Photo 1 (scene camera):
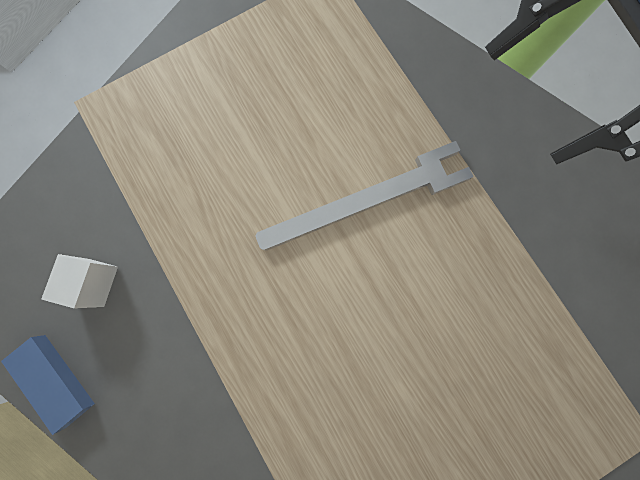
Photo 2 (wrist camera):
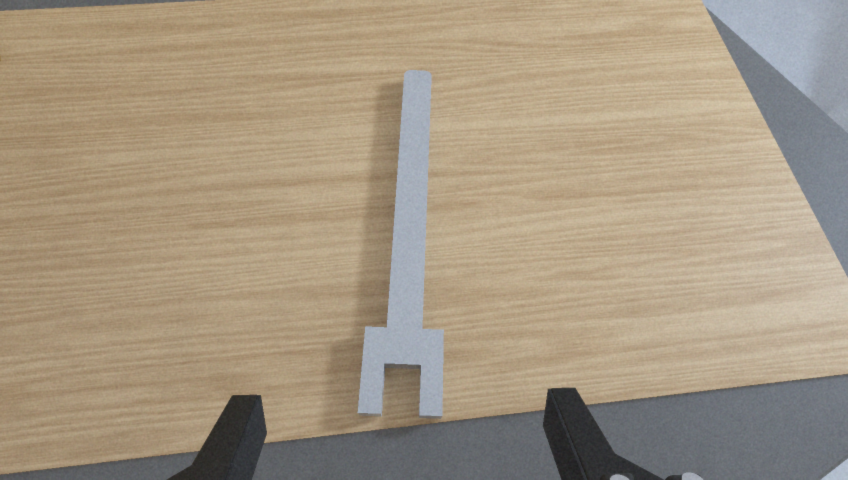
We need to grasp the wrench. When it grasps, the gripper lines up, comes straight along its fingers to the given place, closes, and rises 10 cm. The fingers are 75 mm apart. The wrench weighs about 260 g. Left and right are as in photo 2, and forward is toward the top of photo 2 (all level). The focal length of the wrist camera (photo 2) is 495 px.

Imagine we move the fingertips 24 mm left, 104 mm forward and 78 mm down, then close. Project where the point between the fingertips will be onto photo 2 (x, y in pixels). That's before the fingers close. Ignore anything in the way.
[360, 212]

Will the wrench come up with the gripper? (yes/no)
yes

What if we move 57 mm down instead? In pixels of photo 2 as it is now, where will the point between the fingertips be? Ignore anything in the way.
[406, 431]

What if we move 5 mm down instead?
[406, 413]
